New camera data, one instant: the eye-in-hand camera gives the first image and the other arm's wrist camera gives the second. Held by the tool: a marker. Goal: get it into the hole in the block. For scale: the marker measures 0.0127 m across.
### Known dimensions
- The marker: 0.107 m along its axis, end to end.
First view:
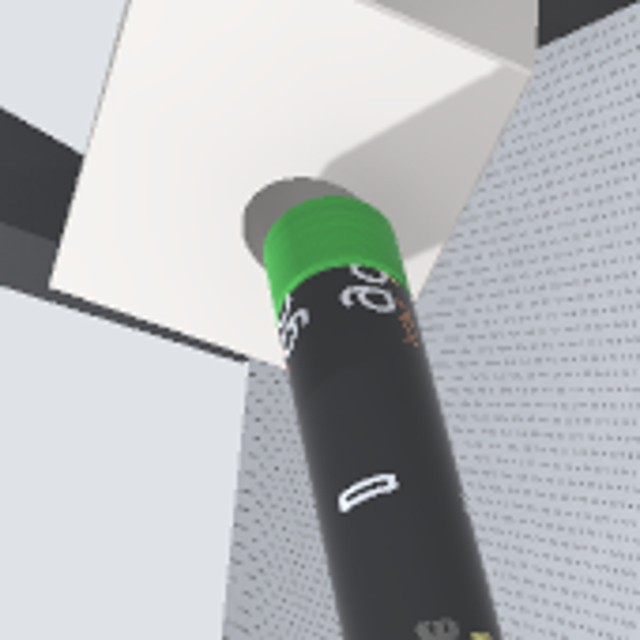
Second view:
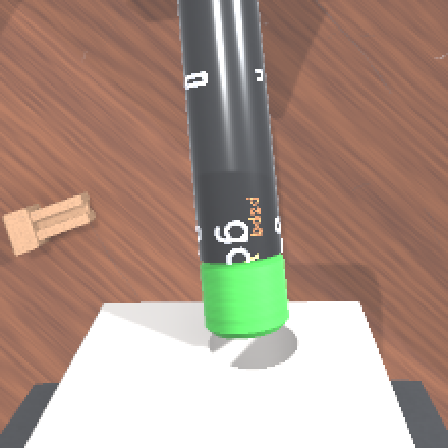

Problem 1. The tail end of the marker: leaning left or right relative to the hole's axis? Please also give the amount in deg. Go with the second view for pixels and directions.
5° left

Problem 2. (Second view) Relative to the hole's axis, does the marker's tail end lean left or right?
Left

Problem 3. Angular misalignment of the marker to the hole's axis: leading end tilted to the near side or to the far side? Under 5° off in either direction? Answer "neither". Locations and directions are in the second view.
Near side

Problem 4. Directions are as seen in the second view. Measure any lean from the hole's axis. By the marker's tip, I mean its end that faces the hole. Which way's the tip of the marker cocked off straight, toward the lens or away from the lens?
Toward

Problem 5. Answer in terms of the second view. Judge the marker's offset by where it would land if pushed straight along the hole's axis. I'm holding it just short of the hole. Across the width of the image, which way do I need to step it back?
To the right.

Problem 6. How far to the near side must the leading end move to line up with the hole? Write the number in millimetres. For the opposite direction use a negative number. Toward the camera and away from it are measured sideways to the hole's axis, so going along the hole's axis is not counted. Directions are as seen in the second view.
1.6

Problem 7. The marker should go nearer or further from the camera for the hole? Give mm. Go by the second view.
Nearer, 1.6 mm.
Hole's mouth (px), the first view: [311, 235]
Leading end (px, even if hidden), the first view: [329, 244]
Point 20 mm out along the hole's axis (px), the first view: [289, 381]
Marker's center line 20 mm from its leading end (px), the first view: [363, 390]
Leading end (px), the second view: [247, 326]
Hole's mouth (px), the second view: [253, 341]
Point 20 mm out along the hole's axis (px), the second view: [253, 211]
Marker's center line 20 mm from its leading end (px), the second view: [235, 193]
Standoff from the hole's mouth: 1.5 mm
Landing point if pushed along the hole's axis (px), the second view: [247, 335]
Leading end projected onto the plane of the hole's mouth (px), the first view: [330, 234]
